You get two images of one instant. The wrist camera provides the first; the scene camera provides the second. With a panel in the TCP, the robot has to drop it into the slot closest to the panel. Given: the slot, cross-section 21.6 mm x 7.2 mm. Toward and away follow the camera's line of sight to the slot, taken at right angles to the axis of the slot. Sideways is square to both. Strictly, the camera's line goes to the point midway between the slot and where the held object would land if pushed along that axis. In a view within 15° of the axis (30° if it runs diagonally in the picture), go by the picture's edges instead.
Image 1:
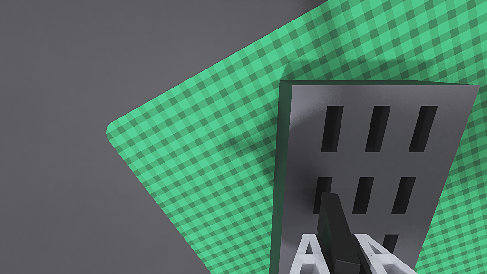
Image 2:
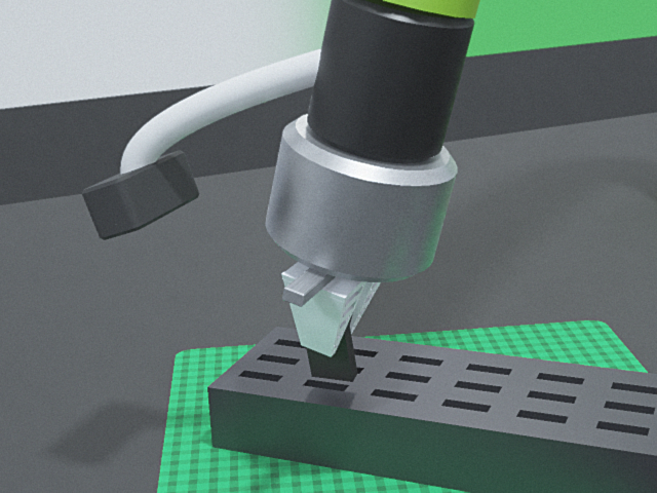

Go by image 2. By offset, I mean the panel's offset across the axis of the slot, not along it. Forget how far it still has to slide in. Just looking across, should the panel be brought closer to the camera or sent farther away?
farther away
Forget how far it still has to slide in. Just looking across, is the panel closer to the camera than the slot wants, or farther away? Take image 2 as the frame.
closer
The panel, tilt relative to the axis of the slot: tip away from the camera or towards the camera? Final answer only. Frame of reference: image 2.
Away
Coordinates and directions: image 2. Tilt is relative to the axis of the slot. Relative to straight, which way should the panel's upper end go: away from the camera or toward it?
Its upper end should go away from the camera.
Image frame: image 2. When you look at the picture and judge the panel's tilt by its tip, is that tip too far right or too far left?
The tip is too far right.
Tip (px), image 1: [326, 211]
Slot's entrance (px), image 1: [322, 196]
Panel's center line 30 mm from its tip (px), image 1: [338, 266]
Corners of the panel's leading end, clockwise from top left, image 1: [322, 191], [337, 193], [331, 230], [317, 228]
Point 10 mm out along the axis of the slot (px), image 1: [330, 209]
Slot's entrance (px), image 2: [325, 385]
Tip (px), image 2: [334, 375]
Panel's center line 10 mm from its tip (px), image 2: [331, 358]
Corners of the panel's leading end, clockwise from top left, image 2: [317, 368], [357, 373], [353, 382], [311, 377]
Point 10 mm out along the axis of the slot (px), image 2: [324, 366]
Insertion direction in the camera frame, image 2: [0.04, 0.95, 0.32]
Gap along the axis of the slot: 5.6 mm
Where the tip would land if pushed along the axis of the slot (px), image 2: [335, 386]
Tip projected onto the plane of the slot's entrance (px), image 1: [322, 204]
